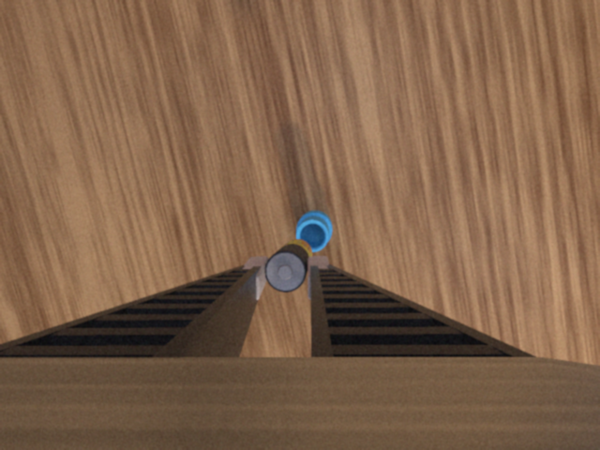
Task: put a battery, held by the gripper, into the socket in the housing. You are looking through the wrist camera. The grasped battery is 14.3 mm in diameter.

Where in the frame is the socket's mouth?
[312, 236]
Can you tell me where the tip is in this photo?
[297, 253]
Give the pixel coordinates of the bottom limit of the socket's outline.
[312, 248]
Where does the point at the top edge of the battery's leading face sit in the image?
[297, 238]
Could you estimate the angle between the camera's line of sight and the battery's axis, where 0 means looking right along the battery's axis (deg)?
8°
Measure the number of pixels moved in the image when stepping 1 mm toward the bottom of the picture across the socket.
1.7
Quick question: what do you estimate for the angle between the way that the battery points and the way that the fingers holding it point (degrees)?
5°
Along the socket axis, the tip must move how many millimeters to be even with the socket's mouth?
Unclear from nearly end-on: about 37 to 60 mm. A look from the side would help.
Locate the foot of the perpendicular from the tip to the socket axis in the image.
[307, 252]
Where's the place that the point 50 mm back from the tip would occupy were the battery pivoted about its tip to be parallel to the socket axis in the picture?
[283, 285]
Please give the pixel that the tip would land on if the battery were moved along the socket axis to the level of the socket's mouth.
[304, 237]
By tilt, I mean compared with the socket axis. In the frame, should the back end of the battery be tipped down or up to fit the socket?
down
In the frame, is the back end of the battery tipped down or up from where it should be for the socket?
up
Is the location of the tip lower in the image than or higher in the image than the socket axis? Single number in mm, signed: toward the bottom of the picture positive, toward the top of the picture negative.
1
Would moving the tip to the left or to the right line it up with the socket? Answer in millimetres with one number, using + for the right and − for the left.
5
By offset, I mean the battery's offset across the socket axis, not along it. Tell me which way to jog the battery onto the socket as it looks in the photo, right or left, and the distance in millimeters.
Right, 5 millimeters
